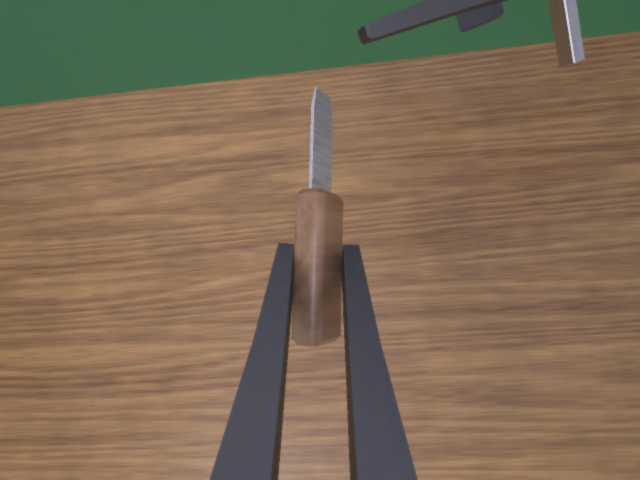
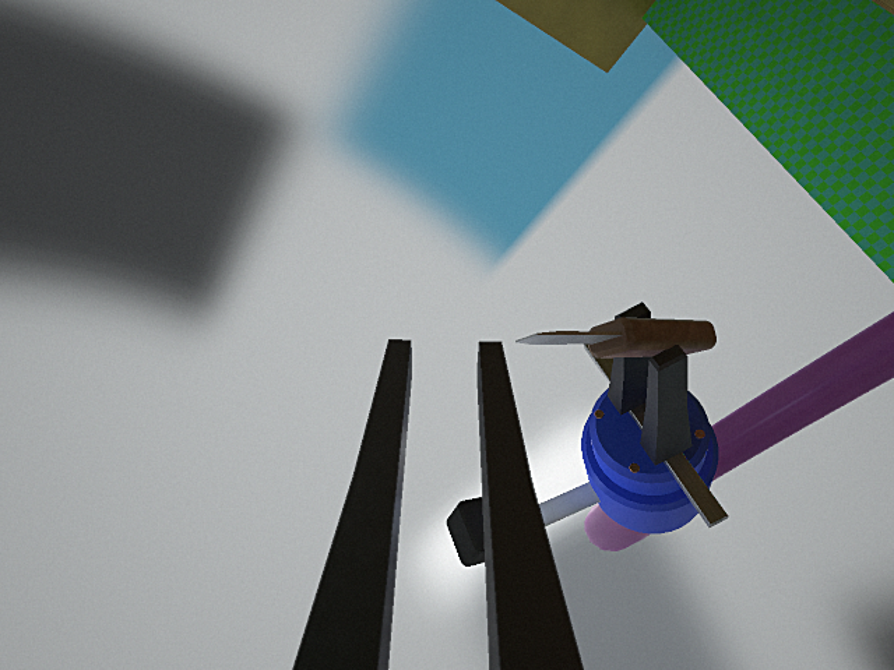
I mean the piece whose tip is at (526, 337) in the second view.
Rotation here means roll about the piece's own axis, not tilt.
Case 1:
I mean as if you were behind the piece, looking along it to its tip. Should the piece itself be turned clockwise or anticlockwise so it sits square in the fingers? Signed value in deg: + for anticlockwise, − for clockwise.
-30
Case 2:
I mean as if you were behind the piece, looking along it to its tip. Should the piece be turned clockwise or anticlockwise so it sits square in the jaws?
clockwise
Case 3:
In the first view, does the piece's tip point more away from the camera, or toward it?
away
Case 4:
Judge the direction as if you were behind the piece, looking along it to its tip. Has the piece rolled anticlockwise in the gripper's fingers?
yes
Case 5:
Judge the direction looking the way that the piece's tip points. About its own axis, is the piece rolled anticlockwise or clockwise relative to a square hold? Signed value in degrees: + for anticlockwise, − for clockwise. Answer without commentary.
30
